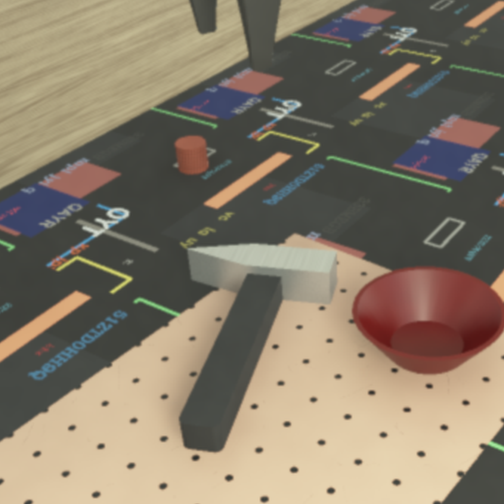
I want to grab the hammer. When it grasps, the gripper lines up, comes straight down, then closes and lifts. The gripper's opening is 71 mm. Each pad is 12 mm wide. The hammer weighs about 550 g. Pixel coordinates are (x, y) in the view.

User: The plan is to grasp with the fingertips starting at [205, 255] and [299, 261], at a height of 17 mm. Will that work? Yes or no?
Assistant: No
